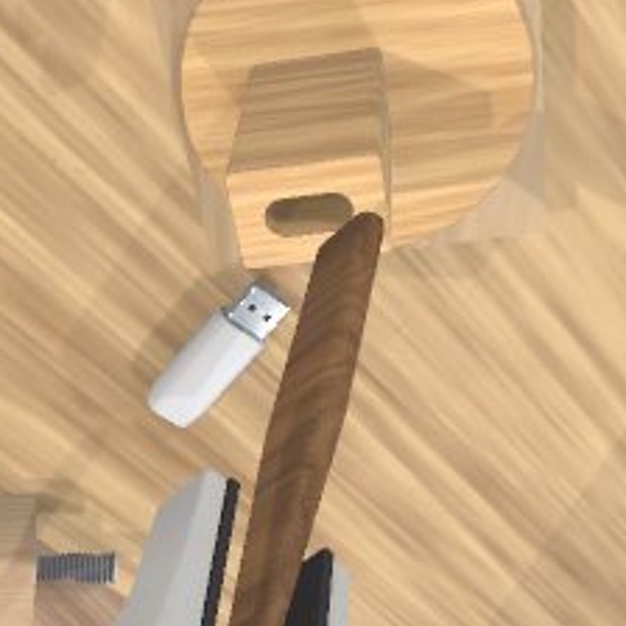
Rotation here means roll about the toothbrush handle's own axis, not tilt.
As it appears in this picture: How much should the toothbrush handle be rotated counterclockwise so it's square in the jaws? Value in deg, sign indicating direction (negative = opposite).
0
